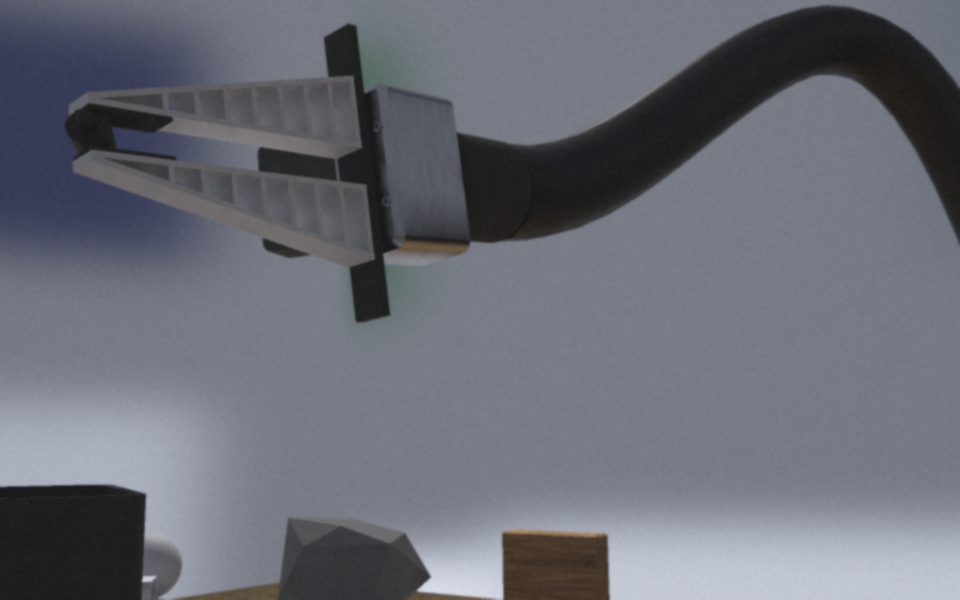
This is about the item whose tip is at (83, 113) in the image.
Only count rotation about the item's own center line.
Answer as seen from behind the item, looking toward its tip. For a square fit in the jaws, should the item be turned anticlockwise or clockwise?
clockwise
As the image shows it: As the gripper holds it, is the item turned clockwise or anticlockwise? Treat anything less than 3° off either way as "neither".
clockwise
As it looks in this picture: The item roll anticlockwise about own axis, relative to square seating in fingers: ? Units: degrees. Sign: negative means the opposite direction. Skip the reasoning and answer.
-16
